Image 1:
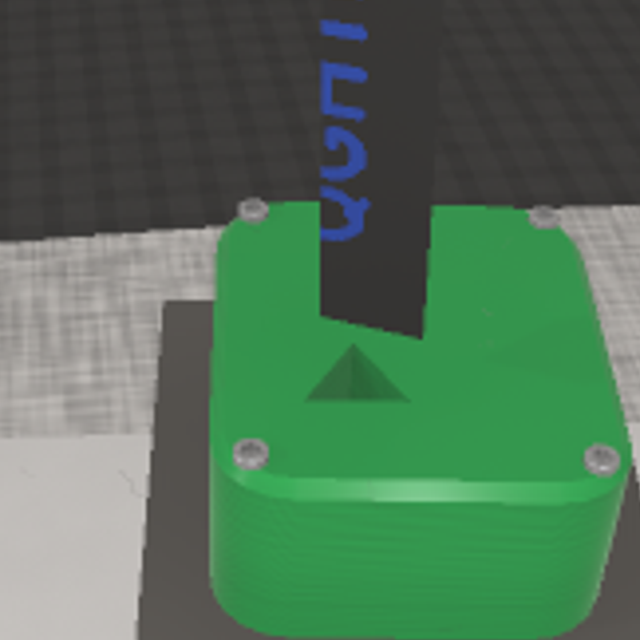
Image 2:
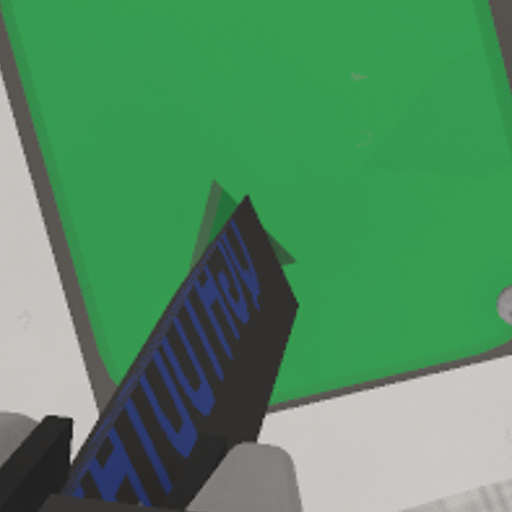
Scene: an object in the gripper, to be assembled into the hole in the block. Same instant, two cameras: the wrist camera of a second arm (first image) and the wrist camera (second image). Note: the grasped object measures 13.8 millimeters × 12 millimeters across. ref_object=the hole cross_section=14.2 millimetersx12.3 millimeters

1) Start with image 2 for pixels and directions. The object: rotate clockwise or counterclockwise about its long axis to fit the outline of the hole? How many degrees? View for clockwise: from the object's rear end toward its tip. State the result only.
Counterclockwise, 20 degrees
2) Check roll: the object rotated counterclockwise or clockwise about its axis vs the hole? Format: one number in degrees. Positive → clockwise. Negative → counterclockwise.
20
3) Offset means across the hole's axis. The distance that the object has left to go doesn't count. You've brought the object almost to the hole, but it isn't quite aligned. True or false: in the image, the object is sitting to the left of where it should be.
False
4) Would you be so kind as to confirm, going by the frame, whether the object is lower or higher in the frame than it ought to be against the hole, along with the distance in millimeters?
Higher, 0.7 mm
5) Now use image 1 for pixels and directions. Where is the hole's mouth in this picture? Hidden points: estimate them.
(356, 380)
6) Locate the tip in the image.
(380, 310)
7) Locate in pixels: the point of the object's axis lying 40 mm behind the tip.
(390, 33)
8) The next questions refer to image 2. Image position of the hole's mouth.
(231, 243)
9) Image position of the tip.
(240, 263)
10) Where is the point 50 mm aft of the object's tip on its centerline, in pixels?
(159, 429)
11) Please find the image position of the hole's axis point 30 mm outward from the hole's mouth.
(198, 315)
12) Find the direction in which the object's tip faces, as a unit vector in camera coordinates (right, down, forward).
[0.06, -0.13, 0.99]
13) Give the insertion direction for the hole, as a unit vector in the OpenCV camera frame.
[0.04, -0.12, 0.99]
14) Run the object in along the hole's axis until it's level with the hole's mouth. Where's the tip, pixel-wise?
(250, 238)
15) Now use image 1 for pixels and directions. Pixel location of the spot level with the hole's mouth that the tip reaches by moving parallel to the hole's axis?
(374, 380)
